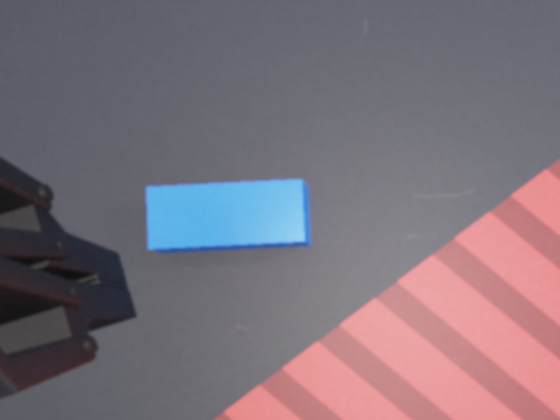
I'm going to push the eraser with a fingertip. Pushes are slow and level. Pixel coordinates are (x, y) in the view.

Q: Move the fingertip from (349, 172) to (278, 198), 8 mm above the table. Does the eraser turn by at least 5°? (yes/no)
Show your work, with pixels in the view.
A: In the view, it goes mostly left.
The center of mass is at (230, 217).
The push's line passes through the center of mass.
Pushing left, through the center of mass, slides it with almost no turn.
Answer: no
